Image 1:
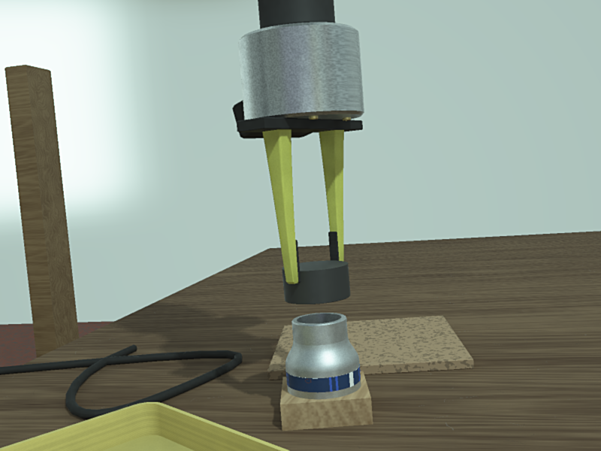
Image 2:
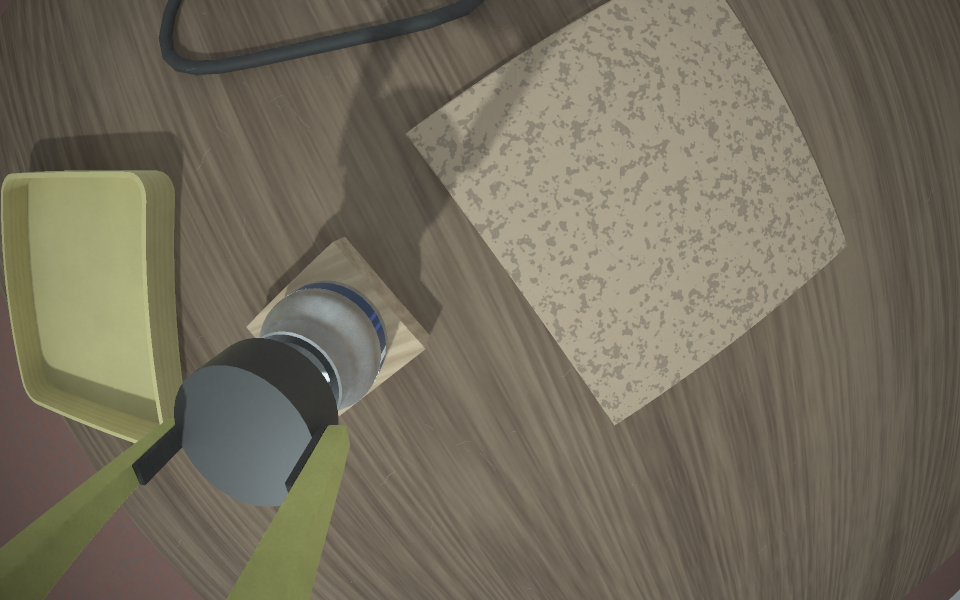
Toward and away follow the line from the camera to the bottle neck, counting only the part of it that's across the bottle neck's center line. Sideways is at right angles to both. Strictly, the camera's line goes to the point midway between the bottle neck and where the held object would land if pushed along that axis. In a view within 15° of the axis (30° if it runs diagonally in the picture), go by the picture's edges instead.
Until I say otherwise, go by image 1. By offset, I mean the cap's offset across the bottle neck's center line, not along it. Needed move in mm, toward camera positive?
-0.7 mm
